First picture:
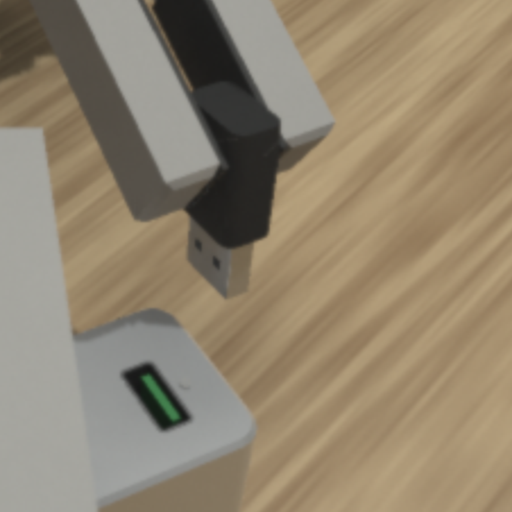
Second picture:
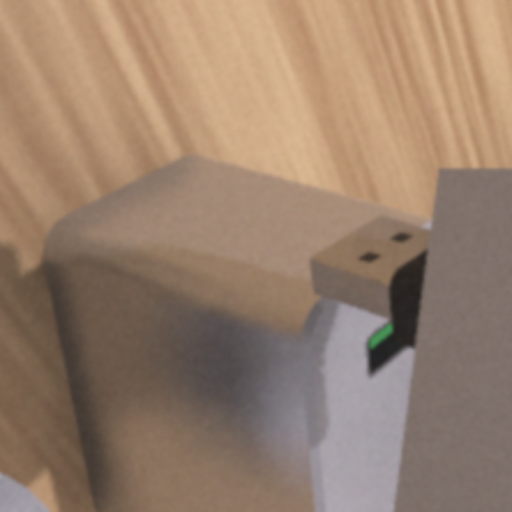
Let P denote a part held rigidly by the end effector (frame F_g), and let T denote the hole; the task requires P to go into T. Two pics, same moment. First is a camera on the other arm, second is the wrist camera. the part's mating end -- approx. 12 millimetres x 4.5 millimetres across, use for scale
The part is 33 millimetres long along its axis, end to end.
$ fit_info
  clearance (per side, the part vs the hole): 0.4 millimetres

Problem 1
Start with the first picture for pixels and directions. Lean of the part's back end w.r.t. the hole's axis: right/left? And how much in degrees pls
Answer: 1 deg left
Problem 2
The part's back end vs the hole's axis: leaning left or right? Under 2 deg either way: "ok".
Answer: ok
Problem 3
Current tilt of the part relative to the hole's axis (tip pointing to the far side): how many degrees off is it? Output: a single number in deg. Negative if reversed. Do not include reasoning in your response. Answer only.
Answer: -5
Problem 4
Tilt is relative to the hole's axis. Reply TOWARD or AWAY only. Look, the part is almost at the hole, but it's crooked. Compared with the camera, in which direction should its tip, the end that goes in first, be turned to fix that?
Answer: AWAY
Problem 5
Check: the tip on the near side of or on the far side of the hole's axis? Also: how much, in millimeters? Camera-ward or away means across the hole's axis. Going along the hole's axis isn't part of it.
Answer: 23.6 mm to the far side
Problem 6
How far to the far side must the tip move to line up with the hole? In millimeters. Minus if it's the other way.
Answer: -23.6
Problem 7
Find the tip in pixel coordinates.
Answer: x=216, y=276
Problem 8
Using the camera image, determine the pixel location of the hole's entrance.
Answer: x=155, y=396
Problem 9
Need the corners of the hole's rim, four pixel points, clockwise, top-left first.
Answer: x=121, y=373, x=150, y=362, x=191, y=419, x=162, y=431
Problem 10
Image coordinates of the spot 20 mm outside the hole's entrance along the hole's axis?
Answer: x=163, y=309
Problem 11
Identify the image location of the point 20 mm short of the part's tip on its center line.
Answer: x=226, y=178
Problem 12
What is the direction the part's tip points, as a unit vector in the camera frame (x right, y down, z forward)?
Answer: [0.05, 0.76, 0.65]
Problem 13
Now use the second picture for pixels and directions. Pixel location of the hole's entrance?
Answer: x=397, y=334
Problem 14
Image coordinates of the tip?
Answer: x=347, y=253
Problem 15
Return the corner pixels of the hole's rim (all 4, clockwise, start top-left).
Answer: x=367, y=340, x=424, y=295, x=425, y=329, x=369, y=375
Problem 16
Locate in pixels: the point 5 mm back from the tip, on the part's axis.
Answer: x=382, y=264
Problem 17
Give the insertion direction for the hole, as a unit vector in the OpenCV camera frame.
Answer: [-0.88, -0.25, 0.41]
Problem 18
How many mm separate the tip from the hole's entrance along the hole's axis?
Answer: 4.4 mm
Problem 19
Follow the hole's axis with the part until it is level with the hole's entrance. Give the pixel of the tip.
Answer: x=314, y=243
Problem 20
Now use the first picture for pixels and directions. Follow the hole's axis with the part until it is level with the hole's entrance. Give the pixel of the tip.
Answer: x=213, y=294
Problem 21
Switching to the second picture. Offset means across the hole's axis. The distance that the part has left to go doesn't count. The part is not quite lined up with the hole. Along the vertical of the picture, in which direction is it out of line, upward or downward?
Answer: Upward
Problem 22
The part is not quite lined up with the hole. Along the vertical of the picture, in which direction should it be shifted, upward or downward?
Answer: Downward
